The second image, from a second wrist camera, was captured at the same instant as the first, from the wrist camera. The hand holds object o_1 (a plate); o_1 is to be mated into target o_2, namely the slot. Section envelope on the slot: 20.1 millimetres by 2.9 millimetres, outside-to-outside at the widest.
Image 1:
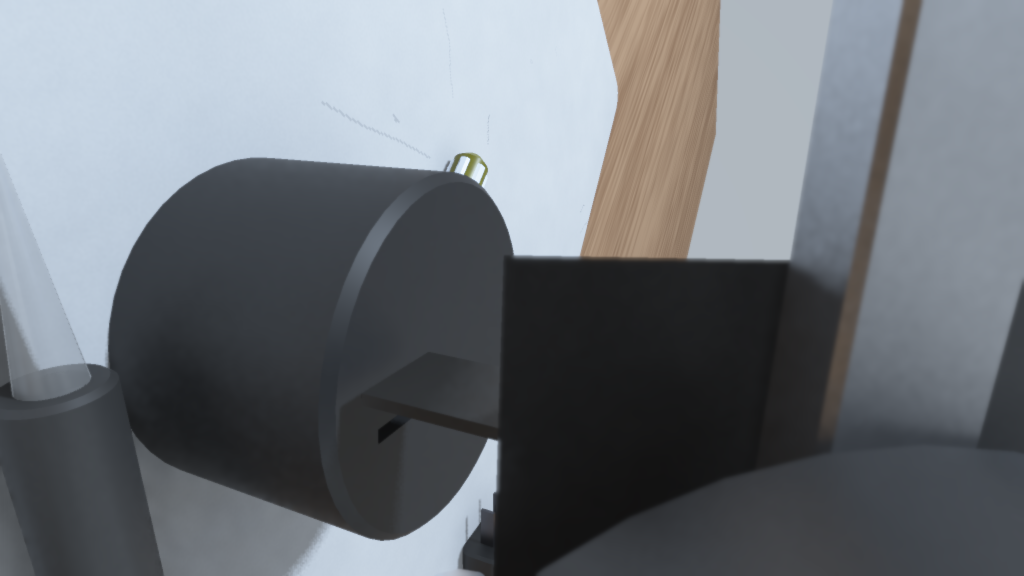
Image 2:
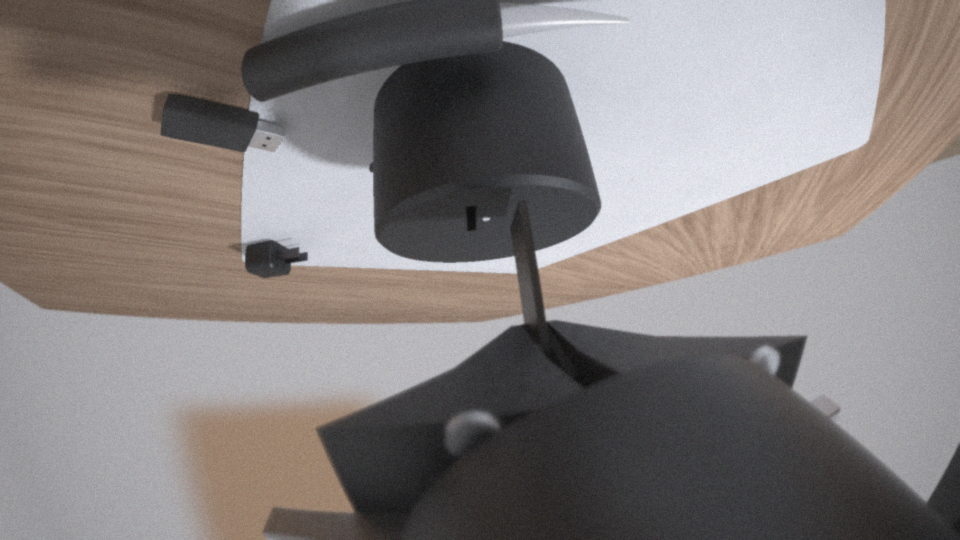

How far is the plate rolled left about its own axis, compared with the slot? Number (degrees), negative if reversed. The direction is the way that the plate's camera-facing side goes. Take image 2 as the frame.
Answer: 0
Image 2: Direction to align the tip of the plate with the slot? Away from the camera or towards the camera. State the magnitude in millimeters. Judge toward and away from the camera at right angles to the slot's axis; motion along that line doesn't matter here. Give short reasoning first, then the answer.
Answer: Image 2: tip at (517, 214), slot at (471, 219)
Image 1: tip at (397, 376), slot at (410, 412)
Let g be the gap along the axis, d the offset away from image 2's camera, and s the offset to the right in image 2
s ≈ 12.7 mm
In image 2 it looks 0.2 mm out along the axis: 0.93 g + 0.36 d - 0.02 s = 0.2
In image 1 it looks -5.1 mm across the axis (down is positive): -0.62 d - 0.78 s = -5.1
Solving: g = 3.5 mm, d = -7.8 mm
Answer: Away, 7.8 mm
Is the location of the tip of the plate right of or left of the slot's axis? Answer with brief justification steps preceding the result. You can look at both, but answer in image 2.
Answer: Tip at (517, 214), slot at (471, 219)
Gap along the axis ≈ 3.5 mm
Pushed straight in, it lands at (515, 202)
Its miss has a component of 45.8 px right
Scale that way ≈ 3.62 px/mm
Offset = 45.8 / 3.62 = 12.7 mm
Answer: Right
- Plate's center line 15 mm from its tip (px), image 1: (477, 394)
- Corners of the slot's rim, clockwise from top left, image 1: (377, 429), (437, 384), (437, 397), (378, 444)
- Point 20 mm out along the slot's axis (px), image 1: (507, 437)
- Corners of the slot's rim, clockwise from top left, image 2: (465, 206), (476, 205), (476, 230), (467, 231)
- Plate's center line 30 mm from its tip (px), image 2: (534, 329)
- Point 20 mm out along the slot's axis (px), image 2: (480, 287)
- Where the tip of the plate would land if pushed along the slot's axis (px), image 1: (379, 372)
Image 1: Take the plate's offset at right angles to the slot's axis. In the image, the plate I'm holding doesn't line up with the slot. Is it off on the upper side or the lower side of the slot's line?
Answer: upper
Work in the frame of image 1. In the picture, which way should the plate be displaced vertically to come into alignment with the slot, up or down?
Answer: Down
